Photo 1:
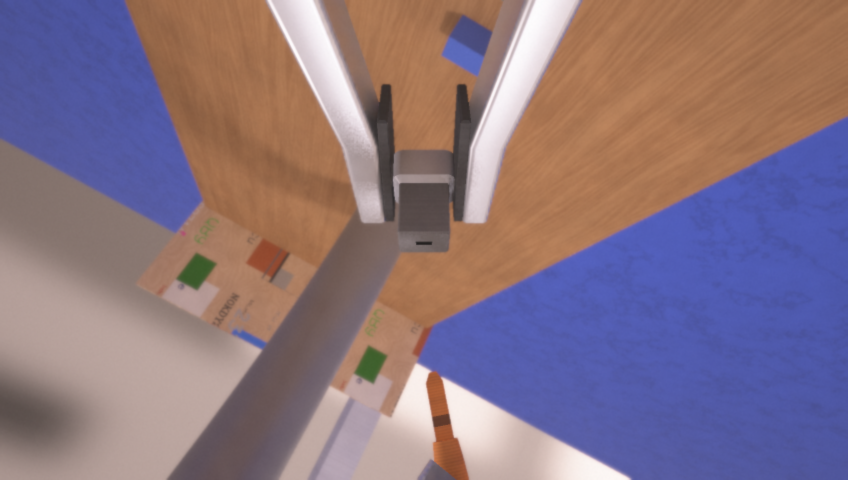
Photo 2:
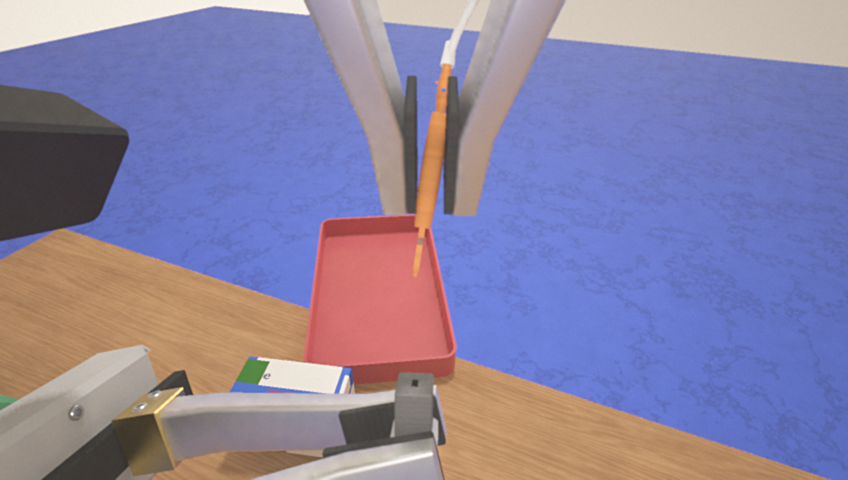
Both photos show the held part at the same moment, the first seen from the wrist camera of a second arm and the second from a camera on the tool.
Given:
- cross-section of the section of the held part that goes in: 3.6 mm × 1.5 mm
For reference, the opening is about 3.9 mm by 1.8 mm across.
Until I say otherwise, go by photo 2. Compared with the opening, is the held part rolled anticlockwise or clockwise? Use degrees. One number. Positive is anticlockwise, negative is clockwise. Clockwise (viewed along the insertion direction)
2
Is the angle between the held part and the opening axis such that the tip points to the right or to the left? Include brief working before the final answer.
Tip at x=414, y=276
50 mm back along its center line: x=444, y=85
If it were straight, that would be at x=417, y=74
The difference has a component of 28.4 px to the right
At about 4.01 px/mm, that's 28.4 / 4.01 = 7.1 mm
Its back end leans asin(7.1 / 50) = 8° that way, so its tip points to the left
=> Left
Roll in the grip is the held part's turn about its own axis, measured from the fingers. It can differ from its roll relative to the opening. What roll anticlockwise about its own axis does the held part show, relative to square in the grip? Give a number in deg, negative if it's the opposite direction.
1
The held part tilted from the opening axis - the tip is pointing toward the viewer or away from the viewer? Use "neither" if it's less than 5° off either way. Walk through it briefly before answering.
If it were straight, the held part would be seen about 74° from end-on
It's seen about 84° from end-on
Its back end leans 84 - 74 = 10° away from the viewer, so its tip points toward the viewer
=> Toward
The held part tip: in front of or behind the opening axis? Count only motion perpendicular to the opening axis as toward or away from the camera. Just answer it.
Behind
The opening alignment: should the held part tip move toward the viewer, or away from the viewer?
Toward
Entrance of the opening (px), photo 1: x=424, y=243
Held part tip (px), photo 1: x=432, y=371
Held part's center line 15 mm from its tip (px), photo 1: x=447, y=452
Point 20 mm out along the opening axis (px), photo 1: x=424, y=326
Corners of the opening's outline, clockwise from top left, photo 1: x=415, y=241, x=432, y=241, x=432, y=245, x=415, y=245
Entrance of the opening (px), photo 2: x=415, y=383
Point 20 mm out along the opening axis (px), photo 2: x=415, y=313
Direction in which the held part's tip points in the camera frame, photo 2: [-0.15, 0.99, 0.02]
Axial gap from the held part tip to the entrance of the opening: 29.7 mm
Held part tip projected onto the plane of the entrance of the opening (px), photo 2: x=413, y=379
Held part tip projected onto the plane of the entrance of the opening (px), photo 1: x=431, y=242
